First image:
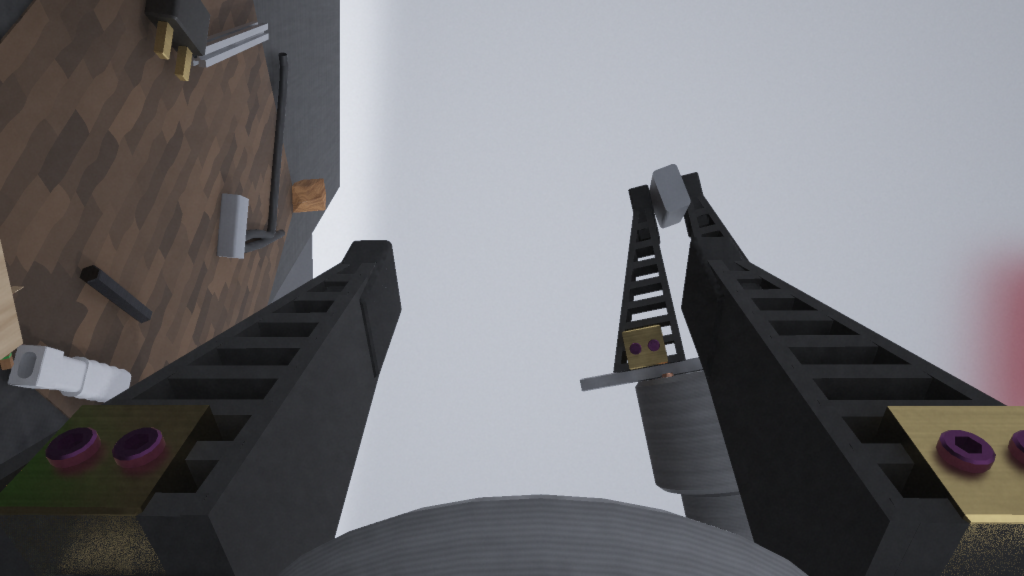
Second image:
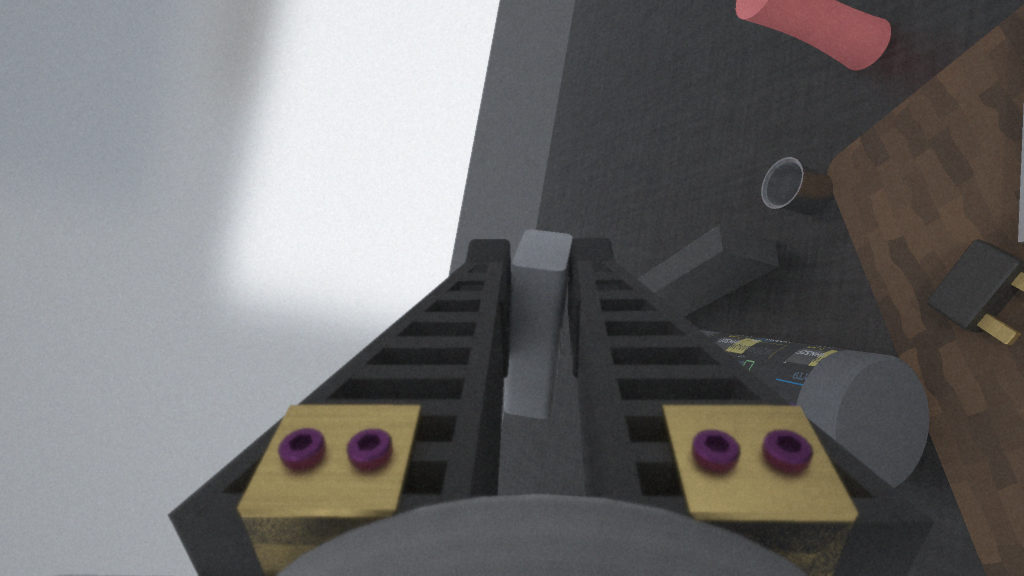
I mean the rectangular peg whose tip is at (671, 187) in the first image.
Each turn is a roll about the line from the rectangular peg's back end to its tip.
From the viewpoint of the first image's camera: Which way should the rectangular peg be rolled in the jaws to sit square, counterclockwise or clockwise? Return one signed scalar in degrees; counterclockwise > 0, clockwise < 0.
-7.9

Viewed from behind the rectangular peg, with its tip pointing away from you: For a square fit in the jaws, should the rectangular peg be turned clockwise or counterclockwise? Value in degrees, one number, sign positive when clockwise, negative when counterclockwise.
-7.9
